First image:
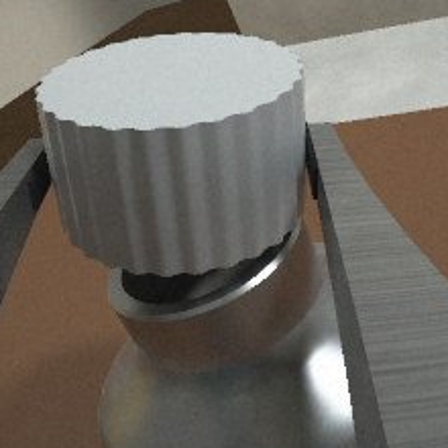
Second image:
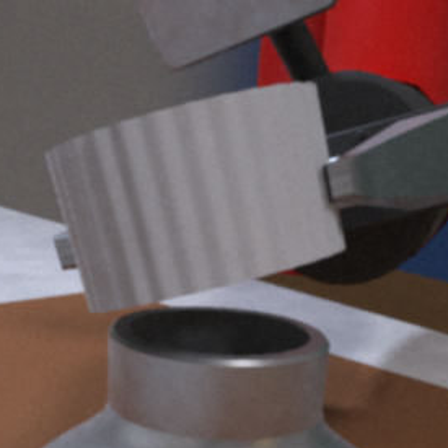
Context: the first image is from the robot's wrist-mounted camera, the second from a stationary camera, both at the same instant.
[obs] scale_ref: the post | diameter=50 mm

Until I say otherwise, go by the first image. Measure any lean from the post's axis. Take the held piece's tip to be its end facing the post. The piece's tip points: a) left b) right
a

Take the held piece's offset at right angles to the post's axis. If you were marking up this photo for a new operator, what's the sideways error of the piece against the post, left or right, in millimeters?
Right, 1.4 mm

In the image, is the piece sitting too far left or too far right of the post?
Right

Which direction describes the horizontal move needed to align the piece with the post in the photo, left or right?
Left

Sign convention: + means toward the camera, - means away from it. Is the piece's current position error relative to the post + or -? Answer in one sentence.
The error is -.

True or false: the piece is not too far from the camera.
False

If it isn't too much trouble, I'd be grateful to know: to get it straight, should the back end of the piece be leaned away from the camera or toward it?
Away

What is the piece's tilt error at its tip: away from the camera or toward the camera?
The tip is off by 8° away from the camera.
